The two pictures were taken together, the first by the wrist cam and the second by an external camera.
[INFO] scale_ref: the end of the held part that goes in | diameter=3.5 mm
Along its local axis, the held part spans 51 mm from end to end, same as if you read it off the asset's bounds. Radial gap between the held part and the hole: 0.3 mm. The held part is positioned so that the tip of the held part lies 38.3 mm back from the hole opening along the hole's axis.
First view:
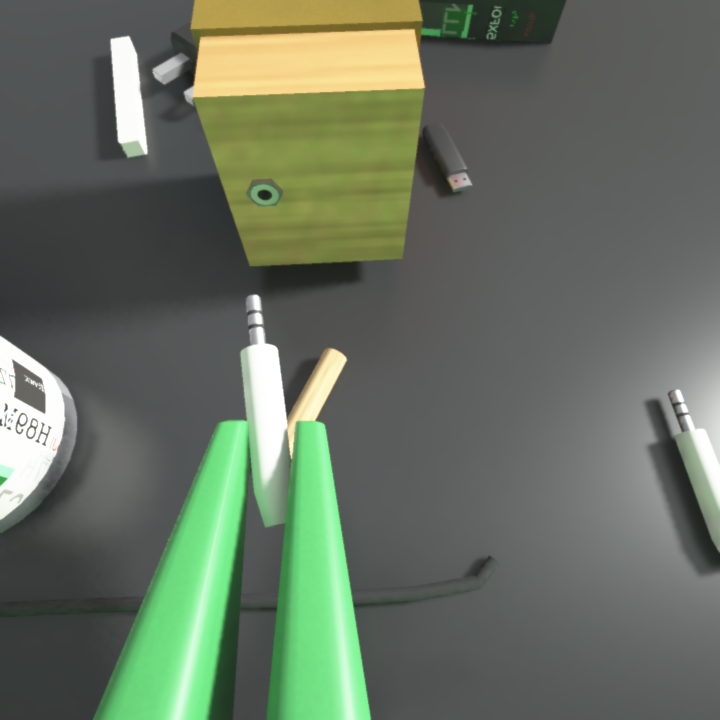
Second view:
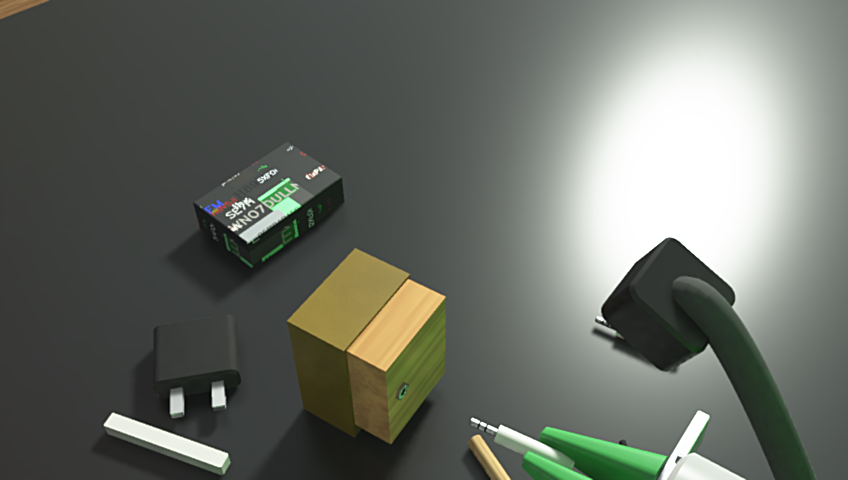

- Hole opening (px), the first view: (264, 194)
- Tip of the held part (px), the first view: (252, 297)
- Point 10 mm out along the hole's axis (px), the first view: (263, 222)
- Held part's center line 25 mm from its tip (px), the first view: (264, 398)
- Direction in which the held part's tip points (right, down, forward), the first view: [-0.18, -0.92, 0.35]
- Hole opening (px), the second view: (403, 391)
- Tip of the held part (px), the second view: (470, 421)
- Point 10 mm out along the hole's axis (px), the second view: (420, 401)
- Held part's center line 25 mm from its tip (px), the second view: (519, 443)
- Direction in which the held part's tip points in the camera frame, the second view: [-0.90, -0.36, 0.25]
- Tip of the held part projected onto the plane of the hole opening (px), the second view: (402, 384)
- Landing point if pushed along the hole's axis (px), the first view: (257, 176)

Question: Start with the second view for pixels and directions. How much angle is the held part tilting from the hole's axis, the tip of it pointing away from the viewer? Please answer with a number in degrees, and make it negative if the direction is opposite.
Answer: -7

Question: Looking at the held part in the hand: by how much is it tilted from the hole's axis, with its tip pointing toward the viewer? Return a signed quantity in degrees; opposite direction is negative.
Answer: 7

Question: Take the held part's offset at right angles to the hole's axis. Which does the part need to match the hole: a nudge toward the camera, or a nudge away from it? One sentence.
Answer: It needs a nudge away from the camera.

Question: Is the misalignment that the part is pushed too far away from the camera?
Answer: No

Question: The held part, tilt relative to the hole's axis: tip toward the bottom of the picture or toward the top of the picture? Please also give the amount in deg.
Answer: Down, 4°

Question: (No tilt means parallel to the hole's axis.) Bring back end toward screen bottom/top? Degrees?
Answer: Toward screen bottom, 4°

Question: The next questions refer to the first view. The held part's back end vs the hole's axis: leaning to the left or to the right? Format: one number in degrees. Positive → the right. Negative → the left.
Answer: 8

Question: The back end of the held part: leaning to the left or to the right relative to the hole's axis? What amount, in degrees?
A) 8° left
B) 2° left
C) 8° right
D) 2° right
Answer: C
